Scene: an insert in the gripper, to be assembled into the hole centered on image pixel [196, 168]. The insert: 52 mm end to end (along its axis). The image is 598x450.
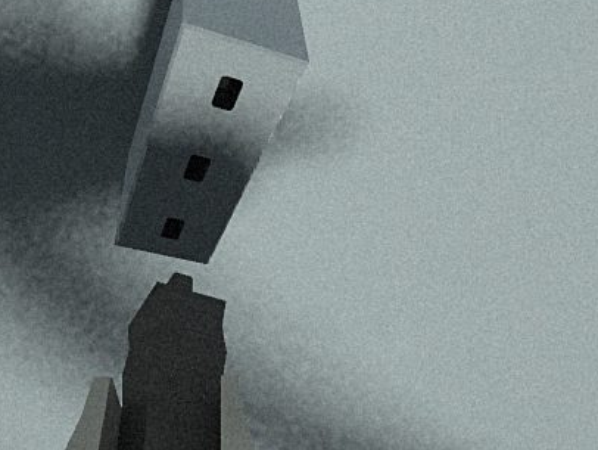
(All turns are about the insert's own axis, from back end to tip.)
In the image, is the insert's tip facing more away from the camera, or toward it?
away
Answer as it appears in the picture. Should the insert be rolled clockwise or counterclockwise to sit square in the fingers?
counterclockwise
